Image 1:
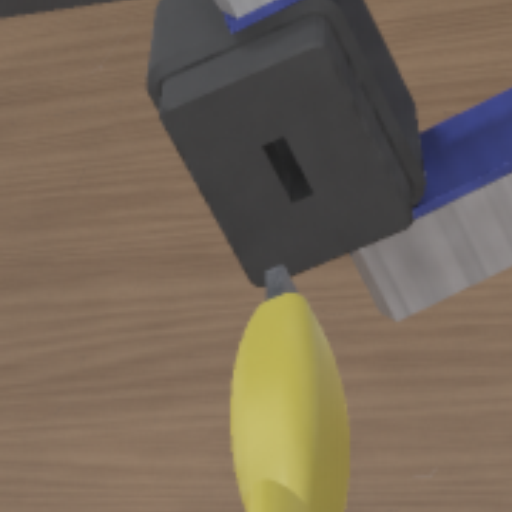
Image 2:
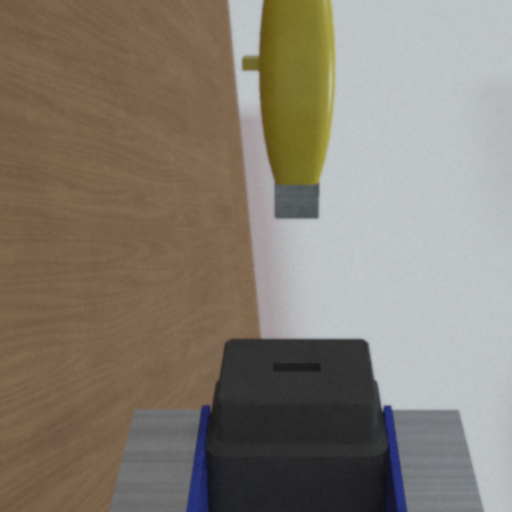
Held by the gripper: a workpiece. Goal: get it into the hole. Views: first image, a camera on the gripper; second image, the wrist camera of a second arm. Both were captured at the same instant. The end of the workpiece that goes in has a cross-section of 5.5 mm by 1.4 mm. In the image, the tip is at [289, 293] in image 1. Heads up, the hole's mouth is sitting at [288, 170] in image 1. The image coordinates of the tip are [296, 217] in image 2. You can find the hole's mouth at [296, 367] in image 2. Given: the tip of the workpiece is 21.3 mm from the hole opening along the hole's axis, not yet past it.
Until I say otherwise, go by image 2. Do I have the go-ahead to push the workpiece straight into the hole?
Yes. It's lined up and straight, so guide it straight in.
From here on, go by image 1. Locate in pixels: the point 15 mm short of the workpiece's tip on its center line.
[290, 397]
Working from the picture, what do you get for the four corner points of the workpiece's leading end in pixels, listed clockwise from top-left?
[266, 269], [282, 262], [312, 317], [296, 323]
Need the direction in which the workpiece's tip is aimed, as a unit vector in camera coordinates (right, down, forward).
[0.00, -0.45, 0.89]
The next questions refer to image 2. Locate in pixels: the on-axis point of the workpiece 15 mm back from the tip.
[297, 98]
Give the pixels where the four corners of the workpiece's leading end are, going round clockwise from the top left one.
[274, 215], [318, 215], [319, 219], [274, 219]
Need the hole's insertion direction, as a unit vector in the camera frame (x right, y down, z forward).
[0.00, 0.94, 0.33]
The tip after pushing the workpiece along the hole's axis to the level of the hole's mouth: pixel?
[296, 367]
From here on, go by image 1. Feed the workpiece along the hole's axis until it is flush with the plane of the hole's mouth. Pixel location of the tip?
[288, 170]
